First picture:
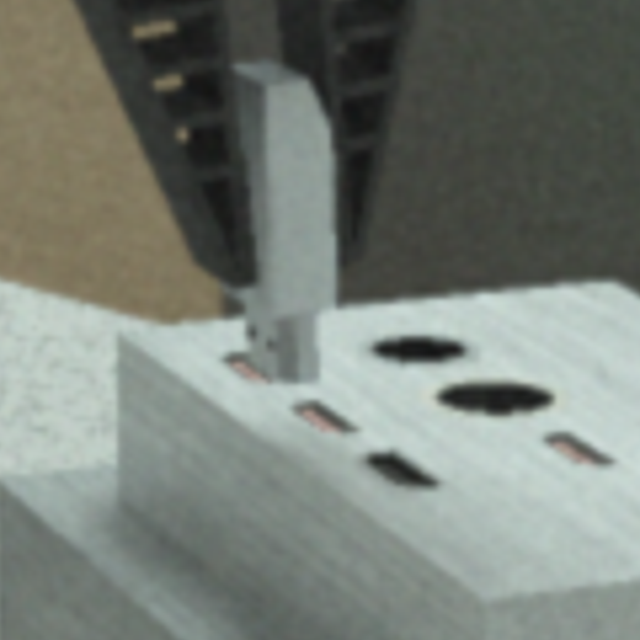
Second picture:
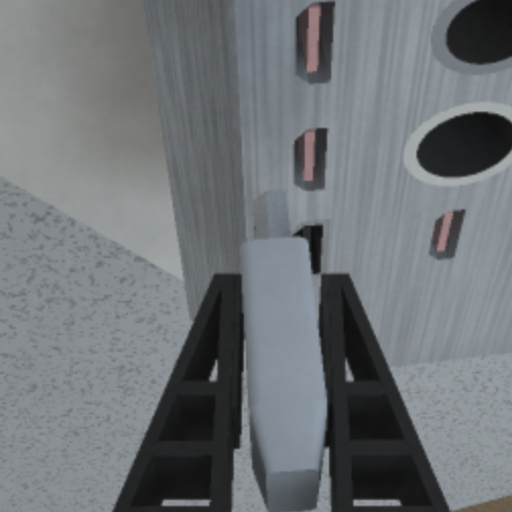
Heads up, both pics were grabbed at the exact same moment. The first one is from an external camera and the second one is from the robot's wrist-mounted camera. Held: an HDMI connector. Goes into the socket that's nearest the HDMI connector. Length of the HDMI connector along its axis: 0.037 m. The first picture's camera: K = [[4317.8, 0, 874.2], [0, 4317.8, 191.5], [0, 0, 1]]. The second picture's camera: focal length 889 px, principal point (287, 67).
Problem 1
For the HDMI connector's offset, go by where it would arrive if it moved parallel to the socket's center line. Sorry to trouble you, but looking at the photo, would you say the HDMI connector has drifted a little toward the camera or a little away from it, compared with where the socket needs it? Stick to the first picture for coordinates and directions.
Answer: toward
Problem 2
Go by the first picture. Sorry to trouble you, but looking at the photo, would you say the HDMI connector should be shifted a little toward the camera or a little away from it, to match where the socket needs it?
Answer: away
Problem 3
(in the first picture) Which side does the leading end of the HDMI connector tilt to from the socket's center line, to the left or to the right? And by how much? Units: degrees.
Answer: right, 3°
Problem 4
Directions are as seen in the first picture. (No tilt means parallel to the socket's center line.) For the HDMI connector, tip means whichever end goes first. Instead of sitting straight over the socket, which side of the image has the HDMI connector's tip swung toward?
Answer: Right
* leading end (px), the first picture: (280, 370)
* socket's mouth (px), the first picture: (322, 417)
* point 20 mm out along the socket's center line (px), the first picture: (324, 260)
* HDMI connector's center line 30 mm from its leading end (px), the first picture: (271, 129)
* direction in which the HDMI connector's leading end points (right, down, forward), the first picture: [0.00, 0.97, 0.25]
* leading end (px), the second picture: (269, 220)
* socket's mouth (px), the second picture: (310, 161)
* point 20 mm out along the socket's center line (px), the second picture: (332, 282)
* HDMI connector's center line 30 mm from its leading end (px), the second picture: (287, 431)
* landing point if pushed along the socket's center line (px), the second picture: (263, 177)
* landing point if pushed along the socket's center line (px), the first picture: (279, 429)
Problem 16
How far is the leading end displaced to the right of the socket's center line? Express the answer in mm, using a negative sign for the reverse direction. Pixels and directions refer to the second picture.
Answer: -7.0
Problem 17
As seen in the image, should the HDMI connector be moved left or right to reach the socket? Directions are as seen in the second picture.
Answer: Right
